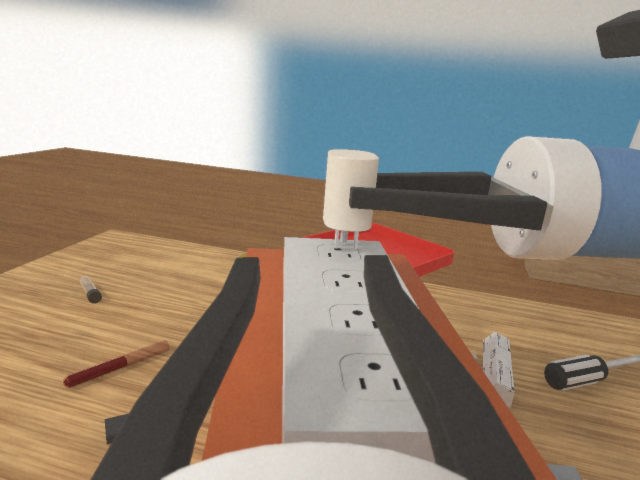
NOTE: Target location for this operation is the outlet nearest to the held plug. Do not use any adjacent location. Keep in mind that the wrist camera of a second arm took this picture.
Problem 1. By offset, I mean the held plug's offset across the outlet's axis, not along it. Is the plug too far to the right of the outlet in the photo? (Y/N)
Y
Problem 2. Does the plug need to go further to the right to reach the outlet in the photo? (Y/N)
N
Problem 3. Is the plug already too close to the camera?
No
